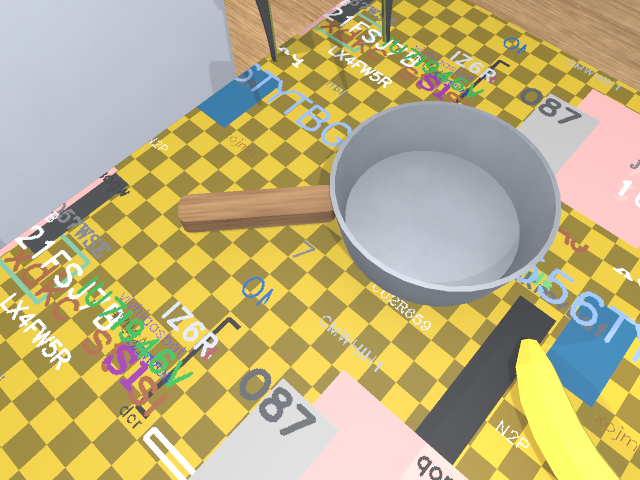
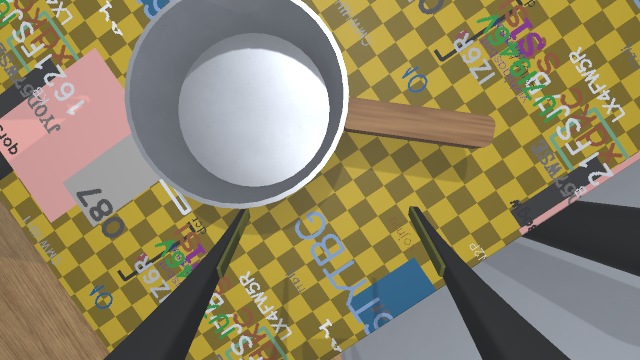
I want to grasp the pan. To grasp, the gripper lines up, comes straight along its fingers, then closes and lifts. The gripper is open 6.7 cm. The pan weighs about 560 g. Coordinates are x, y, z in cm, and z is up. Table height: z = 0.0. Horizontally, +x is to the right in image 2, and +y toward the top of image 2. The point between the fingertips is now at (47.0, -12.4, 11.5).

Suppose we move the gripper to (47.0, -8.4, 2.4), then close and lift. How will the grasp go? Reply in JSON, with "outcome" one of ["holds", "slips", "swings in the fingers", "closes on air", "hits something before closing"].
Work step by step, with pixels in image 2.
Open fingertips: (284, 142) and (371, 140)
Their height above the table: 2.4 cm
Way in: clear.
The fingers overlap it by 2.6 cm from their tips.
Width at the pads: 0.7 cm
Once gripped, the pads press on it about 35° from head-on.
Weight: about 560 g
Center of mass: (256, 108)
That's more twist than the pads can resist.
Answer: {"outcome": "swings in the fingers"}
